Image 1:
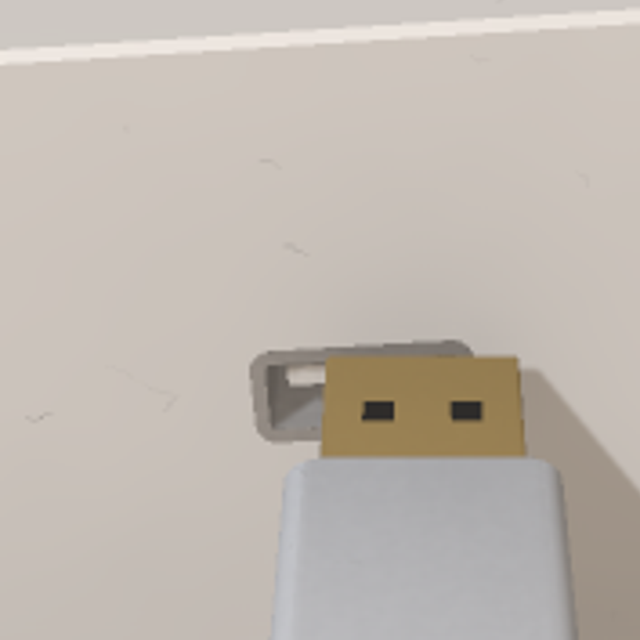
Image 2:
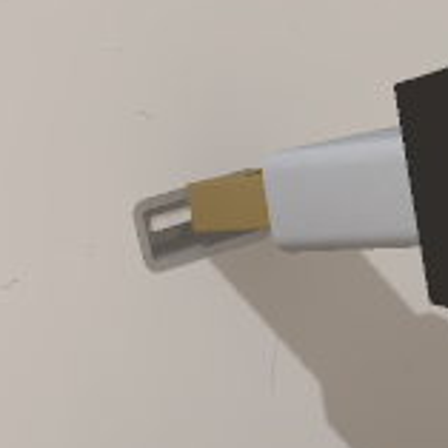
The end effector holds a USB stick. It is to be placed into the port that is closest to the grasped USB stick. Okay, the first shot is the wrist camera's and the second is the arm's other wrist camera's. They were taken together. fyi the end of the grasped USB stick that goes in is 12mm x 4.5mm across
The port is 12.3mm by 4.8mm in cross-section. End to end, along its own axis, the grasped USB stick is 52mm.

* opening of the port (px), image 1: (364, 391)
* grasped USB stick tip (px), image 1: (422, 384)
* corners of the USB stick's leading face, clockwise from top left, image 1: (326, 354), (518, 353), (518, 414), (327, 415)
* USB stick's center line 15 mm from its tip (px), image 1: (423, 550)
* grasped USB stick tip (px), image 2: (243, 196)
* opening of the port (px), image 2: (203, 220)
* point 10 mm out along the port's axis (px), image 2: (279, 212)
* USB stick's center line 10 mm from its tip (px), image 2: (322, 190)
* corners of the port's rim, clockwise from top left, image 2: (141, 211), (251, 178), (263, 229), (153, 263)
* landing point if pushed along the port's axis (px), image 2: (234, 198)
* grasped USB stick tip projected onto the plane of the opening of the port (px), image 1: (422, 372)
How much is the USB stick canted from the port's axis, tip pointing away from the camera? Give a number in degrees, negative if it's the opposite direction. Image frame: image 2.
-0.1
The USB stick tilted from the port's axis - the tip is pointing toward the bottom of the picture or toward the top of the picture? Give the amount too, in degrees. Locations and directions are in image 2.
1.2° up
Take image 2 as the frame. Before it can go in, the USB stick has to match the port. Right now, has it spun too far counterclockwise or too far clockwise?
clockwise
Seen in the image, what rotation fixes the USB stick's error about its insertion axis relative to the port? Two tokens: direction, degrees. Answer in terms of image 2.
anticlockwise 3.6
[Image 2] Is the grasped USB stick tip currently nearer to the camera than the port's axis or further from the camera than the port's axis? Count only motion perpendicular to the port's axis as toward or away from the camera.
further
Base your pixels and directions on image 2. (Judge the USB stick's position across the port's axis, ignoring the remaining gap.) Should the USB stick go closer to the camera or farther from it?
Closer
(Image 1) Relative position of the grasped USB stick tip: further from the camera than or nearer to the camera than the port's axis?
nearer
